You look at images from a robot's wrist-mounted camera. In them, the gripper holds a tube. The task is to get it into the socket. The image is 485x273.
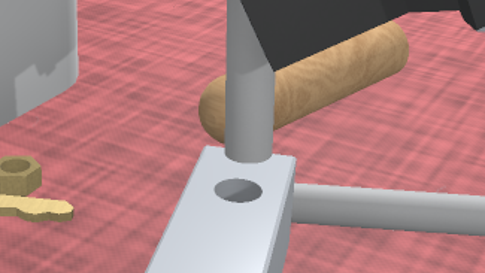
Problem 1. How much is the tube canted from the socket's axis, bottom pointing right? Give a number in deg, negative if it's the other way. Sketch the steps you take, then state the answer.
Bottom at (248,152)
30 mm back along its center line: (251,32)
If it were straight, that would be at (256,33)
The difference has a component of 4.5 px left
At about 4.49 px/mm, that's 4.5 / 4.49 = 1.0 mm
Its upper end leans asin(1.0 / 30) = 2° that way, so its bottom points right
Answer: +2

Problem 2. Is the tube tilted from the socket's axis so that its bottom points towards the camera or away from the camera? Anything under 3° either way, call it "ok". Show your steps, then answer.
Bottom at (248,152)
30 mm back along its center line: (251,32)
If it were straight, that would be at (256,33)
The difference has a component of 0.6 px away from the camera
At about 1.51 px/mm, that's 0.6 / 1.51 = 0.4 mm
Its upper end leans asin(0.4 / 30) = 1° that way, so its bottom points towards the camera
Answer: ok
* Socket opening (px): (238,190)
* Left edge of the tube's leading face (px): (224,152)
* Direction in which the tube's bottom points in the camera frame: [-0.02, 0.91, 0.40]
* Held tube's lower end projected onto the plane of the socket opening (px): (246,190)
